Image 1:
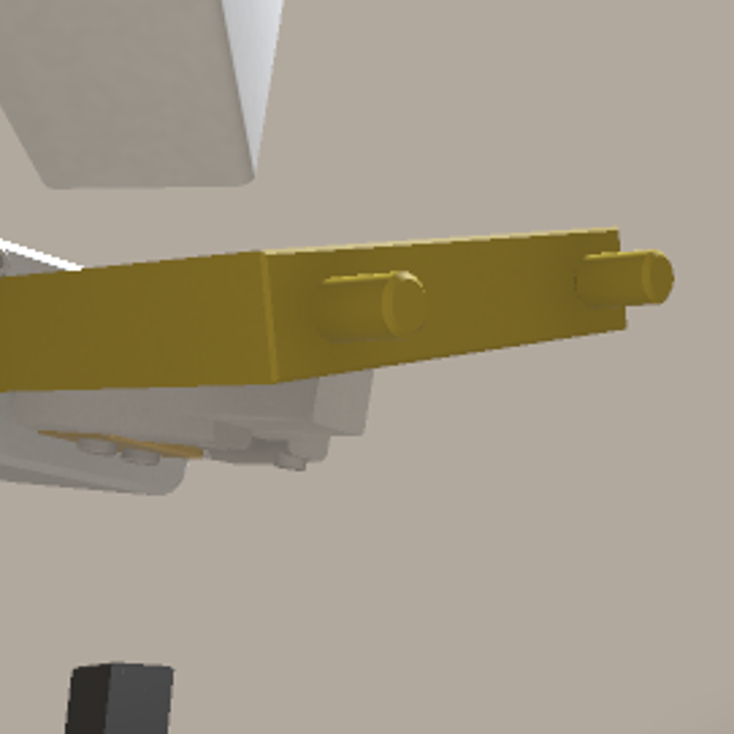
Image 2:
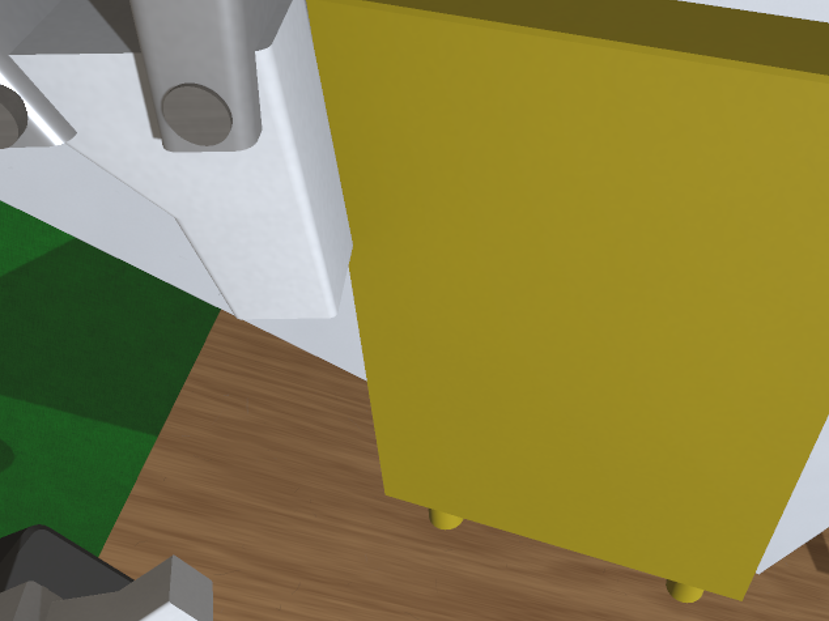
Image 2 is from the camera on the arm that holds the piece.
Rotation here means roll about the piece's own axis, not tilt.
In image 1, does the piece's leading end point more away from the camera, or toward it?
toward
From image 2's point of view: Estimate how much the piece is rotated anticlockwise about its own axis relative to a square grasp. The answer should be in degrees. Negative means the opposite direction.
-19
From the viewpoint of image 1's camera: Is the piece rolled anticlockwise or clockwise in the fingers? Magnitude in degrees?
19 degrees anticlockwise
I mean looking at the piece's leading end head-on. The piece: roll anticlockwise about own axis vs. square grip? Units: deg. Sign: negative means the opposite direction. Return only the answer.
19
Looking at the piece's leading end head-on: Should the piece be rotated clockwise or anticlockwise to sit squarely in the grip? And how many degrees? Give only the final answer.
19 degrees clockwise
